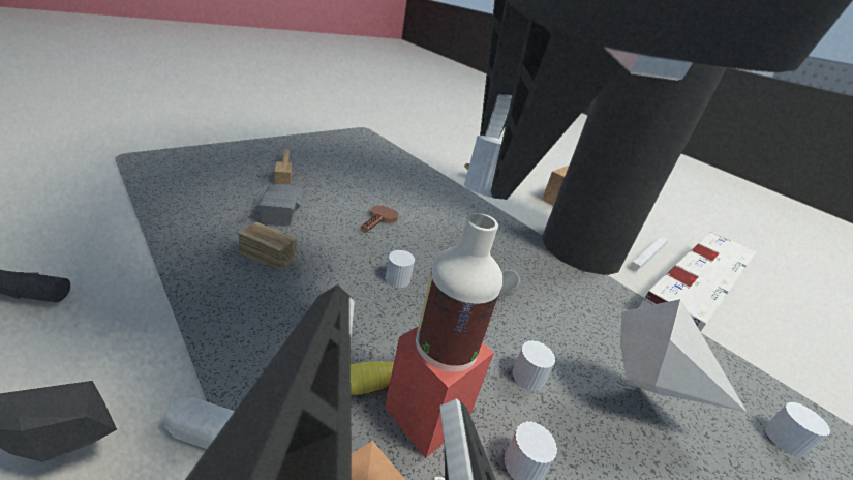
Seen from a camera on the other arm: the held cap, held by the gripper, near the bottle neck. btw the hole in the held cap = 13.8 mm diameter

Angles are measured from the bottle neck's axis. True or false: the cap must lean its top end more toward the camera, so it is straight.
True

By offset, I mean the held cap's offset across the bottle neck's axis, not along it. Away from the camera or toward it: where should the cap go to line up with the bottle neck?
Toward it

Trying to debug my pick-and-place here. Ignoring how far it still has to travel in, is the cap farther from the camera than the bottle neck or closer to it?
Farther

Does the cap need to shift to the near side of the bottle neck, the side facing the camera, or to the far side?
near
